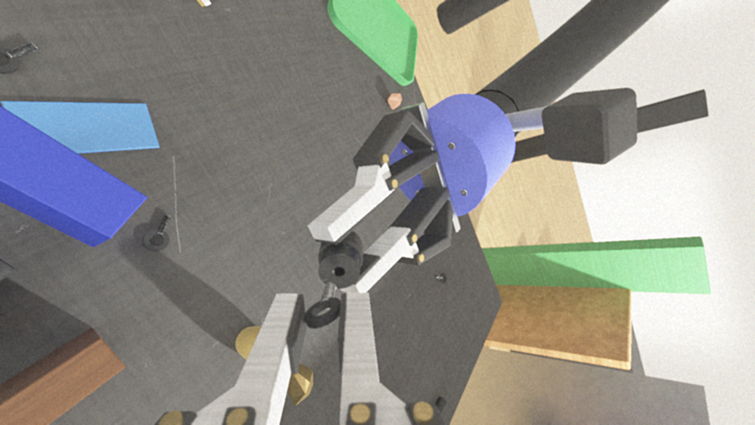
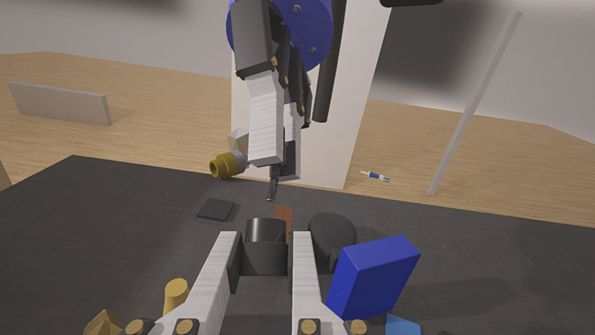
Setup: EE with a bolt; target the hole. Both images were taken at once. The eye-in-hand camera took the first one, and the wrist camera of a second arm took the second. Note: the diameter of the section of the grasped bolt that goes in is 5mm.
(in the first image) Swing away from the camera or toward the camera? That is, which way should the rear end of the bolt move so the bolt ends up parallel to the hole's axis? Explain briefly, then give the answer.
Tip at (330, 287)
20 mm back along its center line: (322, 313)
If it were straight, that would be at (326, 319)
The difference has a component of 4.7 px toward the camera
At about 2.03 px/mm, that's 4.7 / 2.03 = 2.3 mm
Its rear end leans asin(2.3 / 20) = 7° that way, so its tip points away from the camera
So: away
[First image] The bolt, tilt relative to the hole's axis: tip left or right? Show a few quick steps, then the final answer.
Tip at (330, 287)
20 mm back along its center line: (322, 313)
If it were straight, that would be at (326, 319)
The difference has a component of 4.1 px left
At about 2.62 px/mm, that's 4.1 / 2.62 = 1.6 mm
Its rear end leans asin(1.6 / 20) = 5° that way, so its tip points right
So: right
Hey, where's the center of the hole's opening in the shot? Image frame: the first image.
(339, 271)
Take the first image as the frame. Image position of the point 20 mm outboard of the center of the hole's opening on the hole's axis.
(336, 299)
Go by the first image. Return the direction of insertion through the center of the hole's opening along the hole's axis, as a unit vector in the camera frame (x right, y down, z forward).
[-0.04, -0.41, 0.91]
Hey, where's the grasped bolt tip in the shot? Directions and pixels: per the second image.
(270, 201)
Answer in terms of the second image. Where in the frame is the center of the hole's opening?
(266, 222)
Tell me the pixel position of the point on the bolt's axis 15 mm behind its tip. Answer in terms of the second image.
(275, 175)
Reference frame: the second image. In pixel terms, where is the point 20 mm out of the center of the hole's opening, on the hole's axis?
(268, 184)
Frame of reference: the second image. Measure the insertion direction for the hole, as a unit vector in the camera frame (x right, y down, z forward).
[0.00, 0.92, -0.39]
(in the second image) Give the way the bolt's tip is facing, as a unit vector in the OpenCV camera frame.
[-0.14, 0.91, -0.40]
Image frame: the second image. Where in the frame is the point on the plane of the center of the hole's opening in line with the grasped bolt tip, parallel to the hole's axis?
(269, 223)
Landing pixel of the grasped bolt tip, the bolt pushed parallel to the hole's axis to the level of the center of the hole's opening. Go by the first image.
(332, 271)
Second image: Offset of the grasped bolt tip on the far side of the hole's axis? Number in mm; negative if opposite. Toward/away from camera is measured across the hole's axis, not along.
2.6
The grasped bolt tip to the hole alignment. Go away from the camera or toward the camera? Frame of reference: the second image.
toward
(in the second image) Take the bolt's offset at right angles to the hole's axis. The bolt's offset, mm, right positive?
1.5 mm
